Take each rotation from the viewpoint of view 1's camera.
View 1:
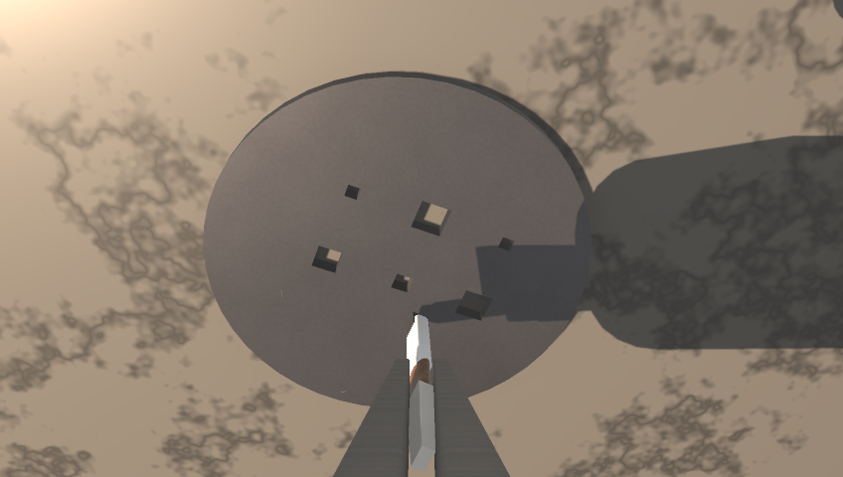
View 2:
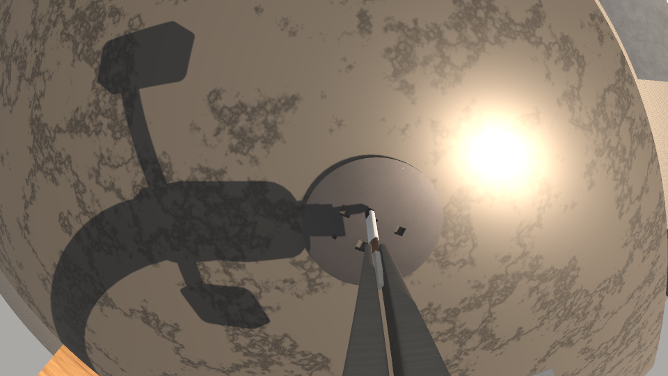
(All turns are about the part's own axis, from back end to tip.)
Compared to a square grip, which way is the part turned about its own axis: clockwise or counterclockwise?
clockwise
